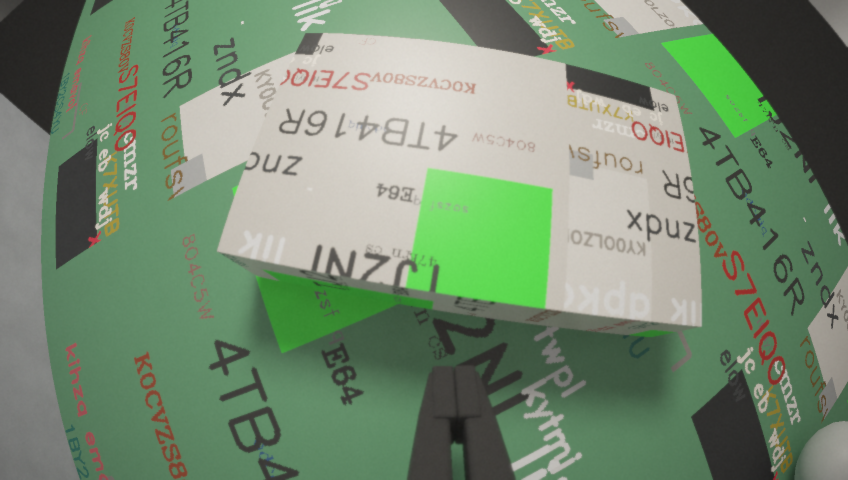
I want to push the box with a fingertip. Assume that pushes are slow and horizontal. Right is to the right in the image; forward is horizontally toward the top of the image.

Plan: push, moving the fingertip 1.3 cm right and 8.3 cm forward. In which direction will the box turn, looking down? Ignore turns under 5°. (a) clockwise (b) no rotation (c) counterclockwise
b

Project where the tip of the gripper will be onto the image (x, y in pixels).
(482, 161)

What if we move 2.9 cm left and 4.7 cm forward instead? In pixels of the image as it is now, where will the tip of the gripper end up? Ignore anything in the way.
(369, 248)

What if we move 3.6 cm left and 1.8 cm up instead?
(333, 382)

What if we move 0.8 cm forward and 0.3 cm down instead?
(451, 359)

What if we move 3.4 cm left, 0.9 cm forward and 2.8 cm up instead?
(332, 352)
